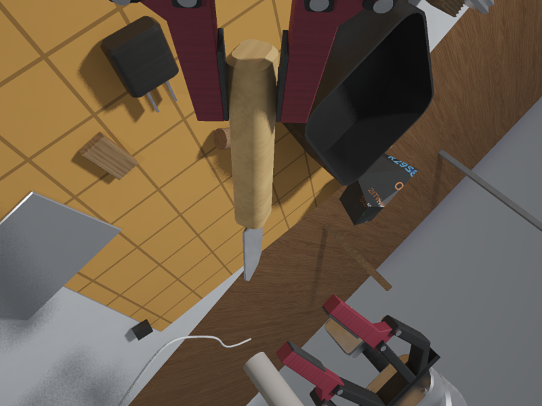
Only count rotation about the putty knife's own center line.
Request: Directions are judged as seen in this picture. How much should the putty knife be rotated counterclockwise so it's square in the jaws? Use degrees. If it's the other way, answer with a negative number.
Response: 24

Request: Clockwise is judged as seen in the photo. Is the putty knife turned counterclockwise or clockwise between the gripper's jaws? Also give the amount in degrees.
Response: 24 degrees clockwise

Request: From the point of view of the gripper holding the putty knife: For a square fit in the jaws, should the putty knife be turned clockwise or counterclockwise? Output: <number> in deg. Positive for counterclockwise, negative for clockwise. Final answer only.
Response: 24

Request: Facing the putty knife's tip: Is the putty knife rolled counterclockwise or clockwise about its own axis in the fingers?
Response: Counterclockwise
